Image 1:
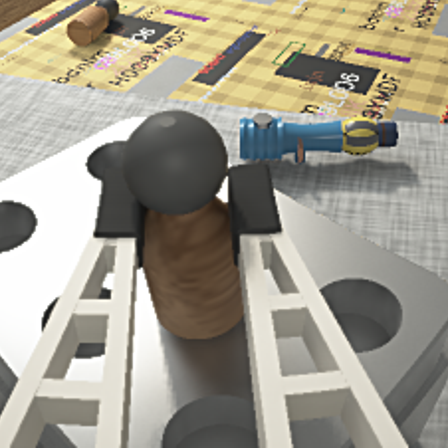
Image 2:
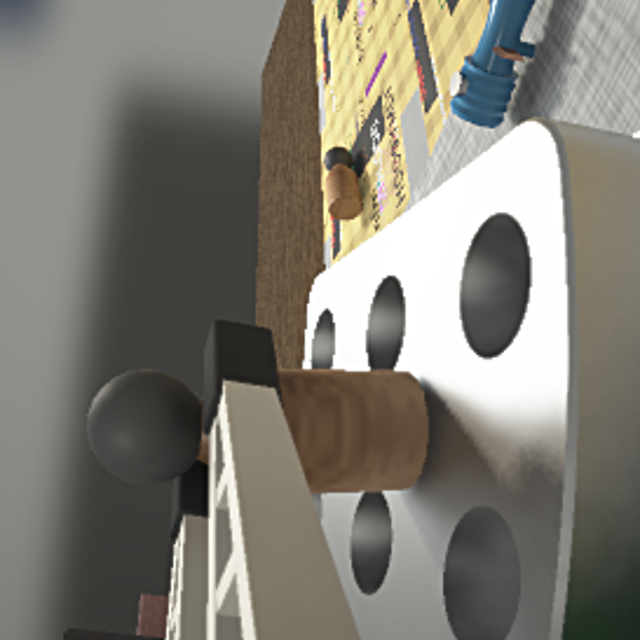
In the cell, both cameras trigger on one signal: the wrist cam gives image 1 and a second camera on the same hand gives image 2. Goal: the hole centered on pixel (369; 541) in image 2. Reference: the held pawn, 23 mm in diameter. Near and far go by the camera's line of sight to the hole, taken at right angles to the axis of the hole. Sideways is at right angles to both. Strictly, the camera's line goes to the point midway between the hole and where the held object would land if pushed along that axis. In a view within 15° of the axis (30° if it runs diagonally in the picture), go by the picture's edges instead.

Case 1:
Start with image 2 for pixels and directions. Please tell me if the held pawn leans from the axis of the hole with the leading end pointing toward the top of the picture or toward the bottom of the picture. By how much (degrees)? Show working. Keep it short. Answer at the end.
Leading end at (404, 429)
50 mm back along its center line: (132, 426)
If it were straight, that would be at (133, 407)
The difference has a component of 18.2 px toward the bottom of the picture
At about 5.61 px/mm, that's 18.2 / 5.61 = 3.2 mm
Its tail end leans asin(3.2 / 50) = 4° that way, so its leading end points toward the top of the picture
Answer: 4° up

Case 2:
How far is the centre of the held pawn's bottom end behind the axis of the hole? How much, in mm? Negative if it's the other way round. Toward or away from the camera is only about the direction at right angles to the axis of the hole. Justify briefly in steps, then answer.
Image 2: leading end at (404, 429), hole at (369, 541)
Image 1: leading end at (200, 301), hole at (87, 320)
Let g be the gap along the axis, d the offset away from image 2's camera, and s the offset downward in image 2
s ≈ -22.5 mm
In image 2 it looks -5.9 mm out along the axis: 0.93 g + 0.36 d + 0.03 s = -5.9
In image 1 it looks -3.4 mm out along the axis: 0.61 g + 0.71 d - 0.35 s = -3.4
Solving: g = 0.8 mm, d = -16.6 mm
Answer: -16.6

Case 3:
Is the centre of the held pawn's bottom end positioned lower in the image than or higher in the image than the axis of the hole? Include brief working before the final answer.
Leading end at (404, 429), hole at (369, 541)
Gap along the axis ≈ 0.9 mm
Pushed straight in, it lands at (408, 429)
Its miss has a component of 111.6 px toward the top of the picture
Scale that way ≈ 4.95 px/mm
Offset = 111.6 / 4.95 = 22.5 mm
Answer: higher
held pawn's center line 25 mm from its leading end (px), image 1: (188, 237)
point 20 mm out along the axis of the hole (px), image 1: (71, 269)
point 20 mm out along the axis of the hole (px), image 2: (274, 539)
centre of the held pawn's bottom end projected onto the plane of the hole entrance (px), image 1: (200, 303)
